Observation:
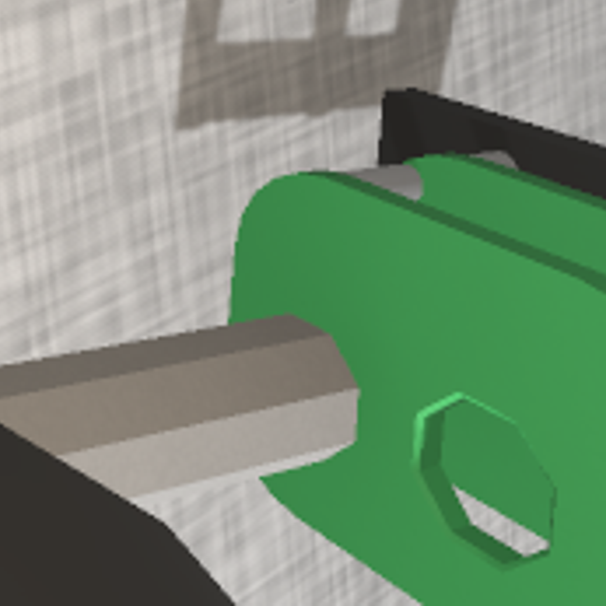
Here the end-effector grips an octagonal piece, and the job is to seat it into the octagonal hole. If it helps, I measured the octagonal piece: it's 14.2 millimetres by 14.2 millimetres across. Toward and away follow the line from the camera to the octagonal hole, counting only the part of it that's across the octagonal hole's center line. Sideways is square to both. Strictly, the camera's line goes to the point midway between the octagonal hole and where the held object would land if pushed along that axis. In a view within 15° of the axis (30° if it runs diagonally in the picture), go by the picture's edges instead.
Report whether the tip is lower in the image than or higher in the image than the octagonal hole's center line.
Higher
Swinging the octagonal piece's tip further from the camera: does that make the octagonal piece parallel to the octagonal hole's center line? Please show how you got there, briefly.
If it were straight, the octagonal piece would be seen about 44° from end-on
It's seen about 46° from end-on
Its back end leans 46 - 44 = 2° further from the camera, so its tip points nearer to the camera
Answer: Yes
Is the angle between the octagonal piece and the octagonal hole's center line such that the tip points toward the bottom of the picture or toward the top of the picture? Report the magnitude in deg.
1 deg down
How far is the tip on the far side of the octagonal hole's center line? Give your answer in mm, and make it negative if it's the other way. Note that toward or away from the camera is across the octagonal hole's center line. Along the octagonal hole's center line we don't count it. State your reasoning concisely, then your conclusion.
Tip at (306, 385), octagonal hole at (479, 480)
Gap along the axis ≈ 5.5 mm
Pushed straight in, it lands at (338, 377)
Its miss has a component of 89.5 px further from the camera
Scale that way ≈ 7.01 px/mm
Offset = 89.5 / 7.01 = 12.8 mm
Answer: 12.8
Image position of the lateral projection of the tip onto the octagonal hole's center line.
(446, 491)
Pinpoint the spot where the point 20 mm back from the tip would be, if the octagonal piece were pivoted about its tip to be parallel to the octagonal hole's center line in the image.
(178, 417)
